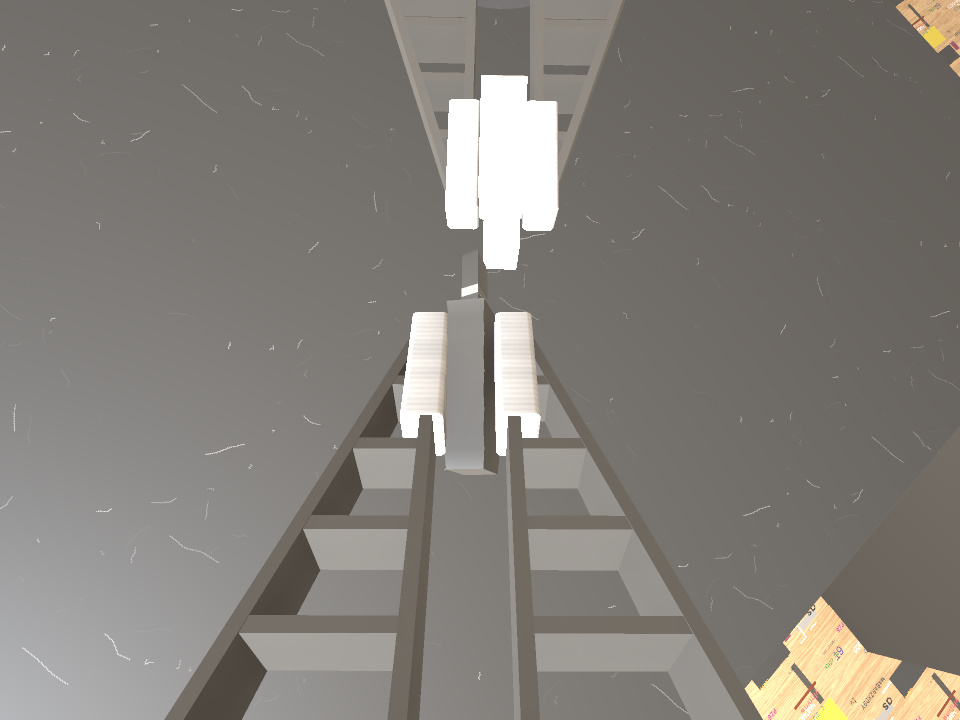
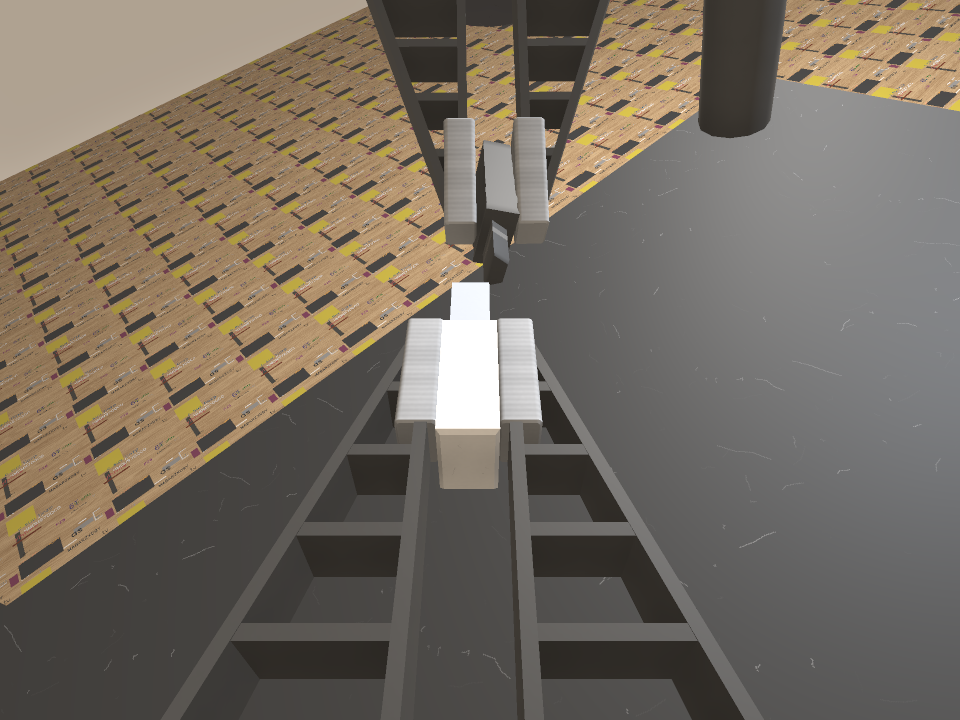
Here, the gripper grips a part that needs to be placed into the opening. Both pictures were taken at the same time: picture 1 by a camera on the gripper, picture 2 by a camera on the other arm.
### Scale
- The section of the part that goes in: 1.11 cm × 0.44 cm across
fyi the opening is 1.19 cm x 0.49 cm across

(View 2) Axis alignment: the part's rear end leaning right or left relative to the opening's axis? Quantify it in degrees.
left, 1°
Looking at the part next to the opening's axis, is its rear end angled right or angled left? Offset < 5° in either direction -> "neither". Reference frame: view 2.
neither
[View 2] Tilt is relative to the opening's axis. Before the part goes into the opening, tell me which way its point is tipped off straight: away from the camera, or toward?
Away
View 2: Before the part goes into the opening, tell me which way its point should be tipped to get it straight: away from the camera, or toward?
Toward
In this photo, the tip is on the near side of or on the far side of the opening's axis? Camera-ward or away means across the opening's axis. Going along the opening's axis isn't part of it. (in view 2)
near side
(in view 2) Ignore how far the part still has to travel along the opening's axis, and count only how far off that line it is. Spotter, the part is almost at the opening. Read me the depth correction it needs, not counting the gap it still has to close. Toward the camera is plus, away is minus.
-8 mm
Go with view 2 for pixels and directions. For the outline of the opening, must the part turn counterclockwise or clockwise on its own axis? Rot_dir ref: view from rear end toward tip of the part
clockwise
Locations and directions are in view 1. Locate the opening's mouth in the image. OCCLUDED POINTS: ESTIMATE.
(500, 257)
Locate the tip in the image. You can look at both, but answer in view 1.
(474, 258)
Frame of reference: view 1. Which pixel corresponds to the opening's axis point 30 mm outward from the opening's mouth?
(498, 370)
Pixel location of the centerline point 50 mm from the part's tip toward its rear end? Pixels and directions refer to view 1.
(473, 464)
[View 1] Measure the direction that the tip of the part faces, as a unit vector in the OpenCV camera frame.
[0.00, -0.96, 0.26]
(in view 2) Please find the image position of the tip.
(497, 272)
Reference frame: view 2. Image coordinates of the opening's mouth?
(471, 308)
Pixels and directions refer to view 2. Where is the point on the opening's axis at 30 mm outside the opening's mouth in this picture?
(472, 242)
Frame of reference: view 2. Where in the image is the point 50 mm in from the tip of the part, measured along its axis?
(490, 169)
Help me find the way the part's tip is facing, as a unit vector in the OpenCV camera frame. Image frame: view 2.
[0.02, 0.73, -0.68]
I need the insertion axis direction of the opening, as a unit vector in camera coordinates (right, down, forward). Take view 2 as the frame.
[0.00, 0.70, -0.72]
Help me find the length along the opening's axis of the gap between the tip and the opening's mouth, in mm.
4 mm
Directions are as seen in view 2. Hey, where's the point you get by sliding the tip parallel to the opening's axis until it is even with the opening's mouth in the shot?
(497, 281)
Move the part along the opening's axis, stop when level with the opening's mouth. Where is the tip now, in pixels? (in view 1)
(474, 243)
